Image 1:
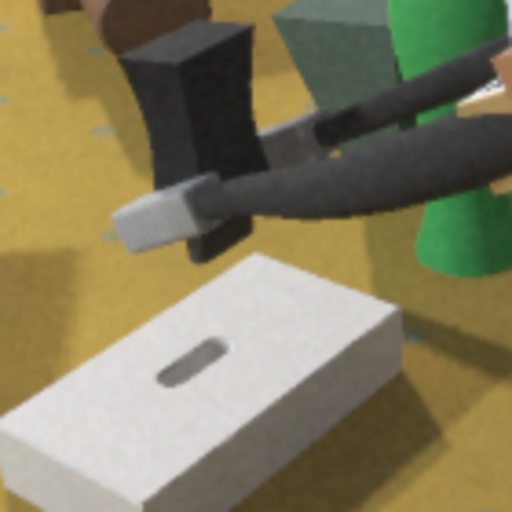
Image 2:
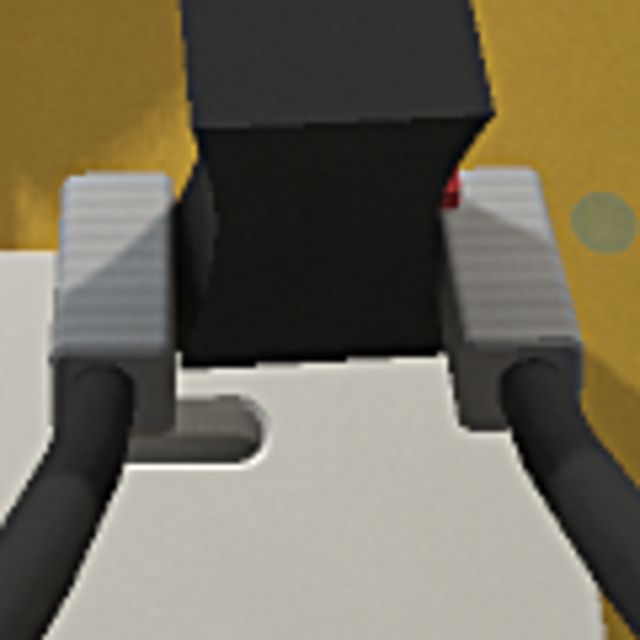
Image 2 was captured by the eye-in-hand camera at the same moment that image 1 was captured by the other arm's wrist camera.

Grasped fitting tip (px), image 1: (222, 246)
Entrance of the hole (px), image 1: (195, 361)
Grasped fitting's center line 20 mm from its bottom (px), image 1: (205, 145)
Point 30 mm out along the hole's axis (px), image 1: (179, 221)
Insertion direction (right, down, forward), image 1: [0.07, 0.84, 0.53]
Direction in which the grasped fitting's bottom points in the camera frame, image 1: [0.14, 0.89, 0.44]
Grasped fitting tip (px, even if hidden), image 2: (299, 332)
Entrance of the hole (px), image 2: (167, 432)
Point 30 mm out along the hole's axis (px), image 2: (165, 288)
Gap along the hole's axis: 19.3 mm
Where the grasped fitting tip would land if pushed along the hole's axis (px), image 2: (290, 422)
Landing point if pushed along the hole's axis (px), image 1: (231, 332)
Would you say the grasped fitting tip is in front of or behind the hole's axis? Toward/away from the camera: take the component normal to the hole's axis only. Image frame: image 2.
Behind
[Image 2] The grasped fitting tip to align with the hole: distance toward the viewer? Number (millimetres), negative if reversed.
1.5
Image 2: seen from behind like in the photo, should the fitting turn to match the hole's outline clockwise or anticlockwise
clockwise
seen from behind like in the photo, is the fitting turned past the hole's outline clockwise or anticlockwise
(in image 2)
anticlockwise
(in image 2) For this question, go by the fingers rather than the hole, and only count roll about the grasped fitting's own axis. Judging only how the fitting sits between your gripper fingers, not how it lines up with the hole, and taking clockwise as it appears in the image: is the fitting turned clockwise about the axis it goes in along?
No
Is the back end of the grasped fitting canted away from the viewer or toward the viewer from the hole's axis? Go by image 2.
Away
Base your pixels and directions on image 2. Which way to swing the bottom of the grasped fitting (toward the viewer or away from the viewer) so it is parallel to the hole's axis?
Away
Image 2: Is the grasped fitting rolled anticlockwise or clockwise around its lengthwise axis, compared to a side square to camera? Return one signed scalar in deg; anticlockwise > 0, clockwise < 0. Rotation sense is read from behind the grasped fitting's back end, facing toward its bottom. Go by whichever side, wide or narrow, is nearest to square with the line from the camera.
12
